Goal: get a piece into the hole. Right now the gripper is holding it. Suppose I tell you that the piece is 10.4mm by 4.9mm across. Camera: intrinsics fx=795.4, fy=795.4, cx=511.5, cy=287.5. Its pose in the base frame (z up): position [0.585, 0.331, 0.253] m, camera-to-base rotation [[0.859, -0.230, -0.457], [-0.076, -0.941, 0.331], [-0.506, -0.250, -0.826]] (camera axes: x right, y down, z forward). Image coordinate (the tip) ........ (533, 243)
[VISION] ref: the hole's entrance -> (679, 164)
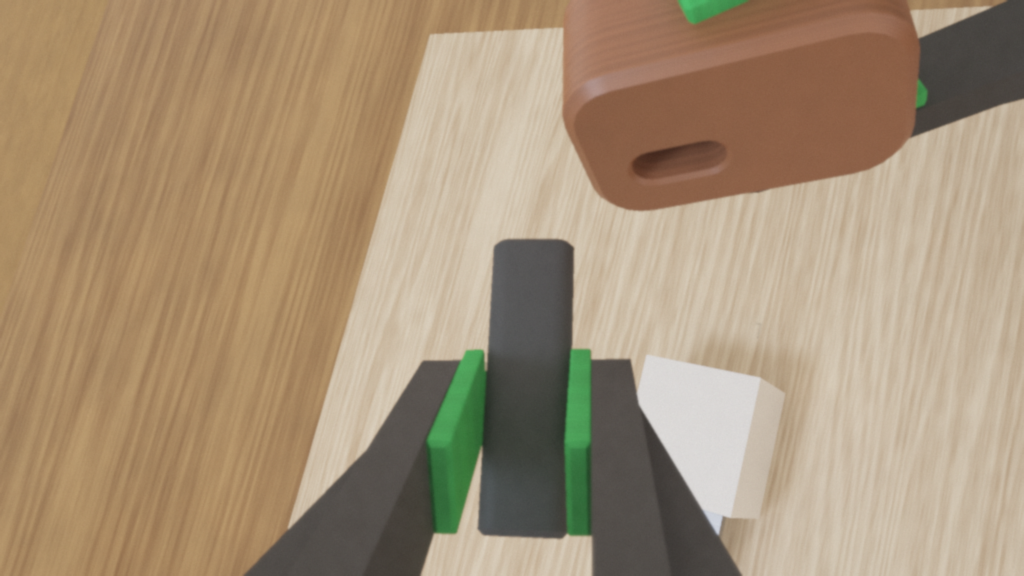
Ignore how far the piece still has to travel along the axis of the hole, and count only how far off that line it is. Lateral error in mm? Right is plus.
-18 mm

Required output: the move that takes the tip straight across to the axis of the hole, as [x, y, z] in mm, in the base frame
[21.1, 0.9, 3.9]

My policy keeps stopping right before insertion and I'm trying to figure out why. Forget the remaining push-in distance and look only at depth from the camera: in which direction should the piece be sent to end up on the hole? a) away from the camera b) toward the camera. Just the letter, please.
b

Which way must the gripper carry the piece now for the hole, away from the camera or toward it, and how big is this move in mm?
Toward the camera, 12 mm.

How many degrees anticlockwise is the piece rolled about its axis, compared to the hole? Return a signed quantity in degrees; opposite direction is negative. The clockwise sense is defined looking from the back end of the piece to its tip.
-15.3

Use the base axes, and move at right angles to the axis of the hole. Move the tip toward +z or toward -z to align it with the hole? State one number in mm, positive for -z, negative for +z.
-4

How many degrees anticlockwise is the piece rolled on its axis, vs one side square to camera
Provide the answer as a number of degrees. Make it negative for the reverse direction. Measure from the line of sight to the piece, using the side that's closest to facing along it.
5.4

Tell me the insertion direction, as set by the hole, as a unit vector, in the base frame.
[0.00, 0.97, -0.22]

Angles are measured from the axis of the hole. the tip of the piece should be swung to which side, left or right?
left

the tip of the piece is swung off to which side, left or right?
right

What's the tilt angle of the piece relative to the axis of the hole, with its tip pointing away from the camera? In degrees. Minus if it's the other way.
-11.1

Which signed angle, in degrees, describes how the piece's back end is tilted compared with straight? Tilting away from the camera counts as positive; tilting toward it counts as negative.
+11.1°

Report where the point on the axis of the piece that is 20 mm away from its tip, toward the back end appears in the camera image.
(527, 398)

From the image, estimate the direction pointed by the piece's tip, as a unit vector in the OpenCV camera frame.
[0.05, -0.94, 0.33]

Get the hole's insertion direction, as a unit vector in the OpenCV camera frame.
[0.04, -0.86, 0.51]

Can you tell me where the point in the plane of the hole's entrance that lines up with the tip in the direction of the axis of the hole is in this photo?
(534, 230)

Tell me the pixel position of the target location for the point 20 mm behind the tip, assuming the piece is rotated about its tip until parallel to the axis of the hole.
(529, 388)

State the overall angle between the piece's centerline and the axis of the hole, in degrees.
11.2
